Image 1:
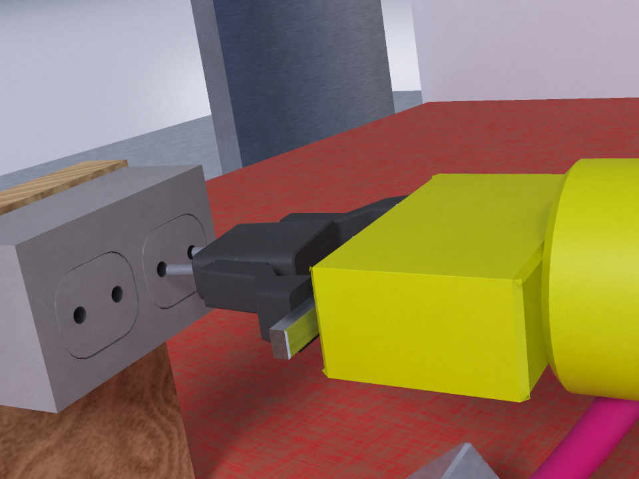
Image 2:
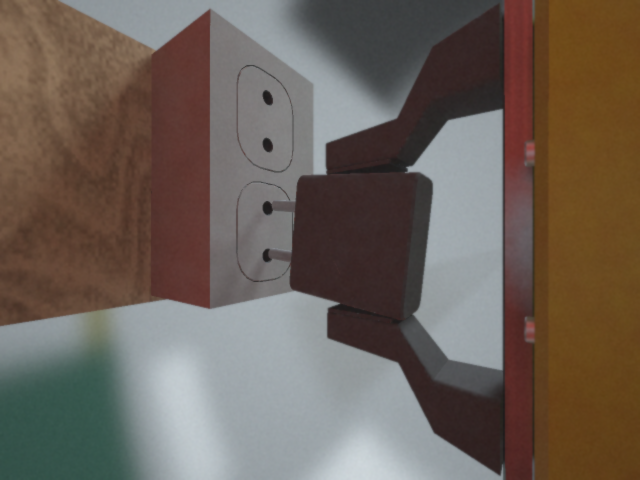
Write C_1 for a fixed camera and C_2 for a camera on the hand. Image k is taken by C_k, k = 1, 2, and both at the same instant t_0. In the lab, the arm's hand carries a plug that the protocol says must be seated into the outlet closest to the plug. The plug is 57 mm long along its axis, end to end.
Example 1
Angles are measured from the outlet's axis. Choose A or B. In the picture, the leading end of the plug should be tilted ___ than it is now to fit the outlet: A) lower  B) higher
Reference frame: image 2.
A
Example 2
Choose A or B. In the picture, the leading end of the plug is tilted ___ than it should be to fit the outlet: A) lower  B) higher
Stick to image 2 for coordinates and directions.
B
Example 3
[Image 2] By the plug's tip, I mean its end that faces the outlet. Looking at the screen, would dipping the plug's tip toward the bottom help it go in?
Yes
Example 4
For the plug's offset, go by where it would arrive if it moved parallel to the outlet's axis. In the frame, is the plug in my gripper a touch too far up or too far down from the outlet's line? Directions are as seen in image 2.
up
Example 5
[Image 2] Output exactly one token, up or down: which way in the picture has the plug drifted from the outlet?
up
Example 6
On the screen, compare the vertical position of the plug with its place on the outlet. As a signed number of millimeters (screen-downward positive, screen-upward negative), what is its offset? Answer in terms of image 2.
-1.0 mm
